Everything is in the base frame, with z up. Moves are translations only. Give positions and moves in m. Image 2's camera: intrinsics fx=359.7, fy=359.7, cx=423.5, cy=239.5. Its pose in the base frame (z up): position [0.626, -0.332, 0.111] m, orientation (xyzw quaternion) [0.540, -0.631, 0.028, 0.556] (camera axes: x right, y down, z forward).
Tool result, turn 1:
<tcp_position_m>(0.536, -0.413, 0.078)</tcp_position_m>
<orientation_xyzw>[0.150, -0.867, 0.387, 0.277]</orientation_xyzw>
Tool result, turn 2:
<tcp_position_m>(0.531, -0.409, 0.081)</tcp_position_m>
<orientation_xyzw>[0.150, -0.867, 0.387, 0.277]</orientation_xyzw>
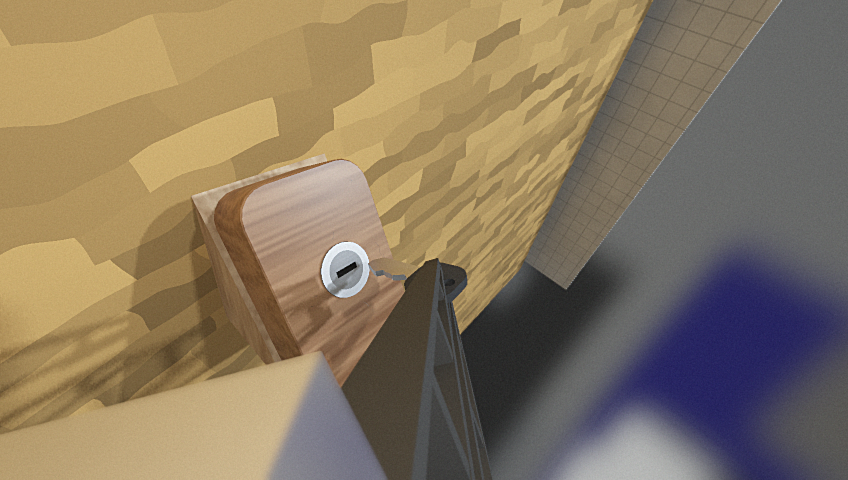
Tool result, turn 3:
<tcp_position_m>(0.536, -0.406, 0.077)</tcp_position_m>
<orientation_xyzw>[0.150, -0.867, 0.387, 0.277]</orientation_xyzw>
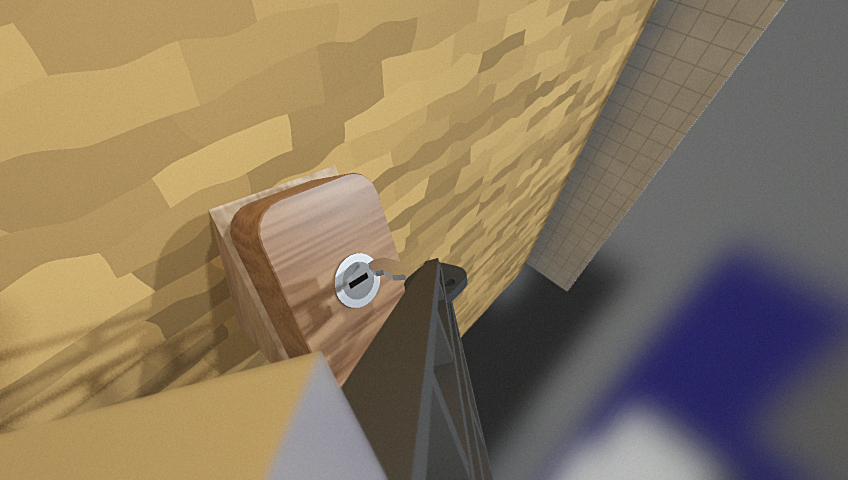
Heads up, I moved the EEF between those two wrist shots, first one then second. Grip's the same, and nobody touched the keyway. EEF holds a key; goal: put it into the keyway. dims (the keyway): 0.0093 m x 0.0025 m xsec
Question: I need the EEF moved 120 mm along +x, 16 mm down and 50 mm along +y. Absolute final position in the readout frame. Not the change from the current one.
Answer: (0.656, -0.356, 0.061)
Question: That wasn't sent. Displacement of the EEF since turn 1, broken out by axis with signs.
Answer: (0.000, 0.007, -0.001)
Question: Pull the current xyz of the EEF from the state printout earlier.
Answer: (0.536, -0.406, 0.077)
